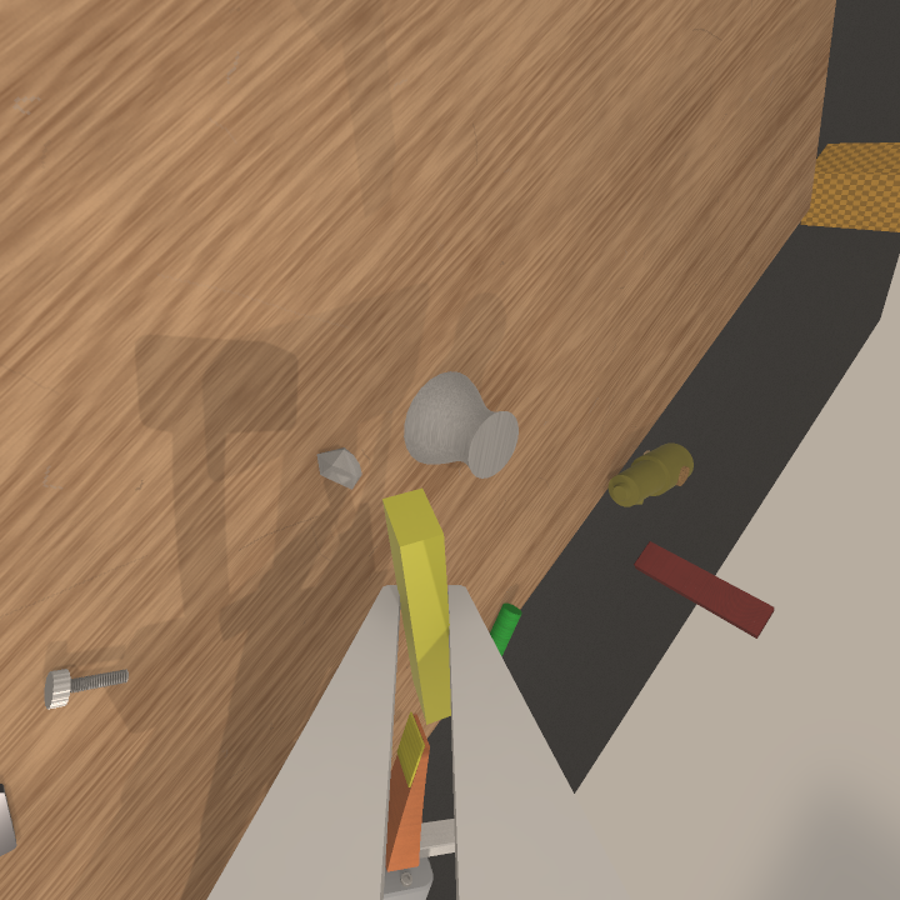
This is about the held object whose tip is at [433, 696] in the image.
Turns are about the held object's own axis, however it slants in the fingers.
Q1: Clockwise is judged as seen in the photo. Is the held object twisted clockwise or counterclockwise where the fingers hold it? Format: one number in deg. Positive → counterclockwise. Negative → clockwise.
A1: 18
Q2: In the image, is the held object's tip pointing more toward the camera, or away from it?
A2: Away
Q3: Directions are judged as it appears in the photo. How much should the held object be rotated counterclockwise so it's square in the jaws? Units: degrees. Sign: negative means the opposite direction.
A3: -18
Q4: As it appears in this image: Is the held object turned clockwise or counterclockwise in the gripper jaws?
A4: Counterclockwise
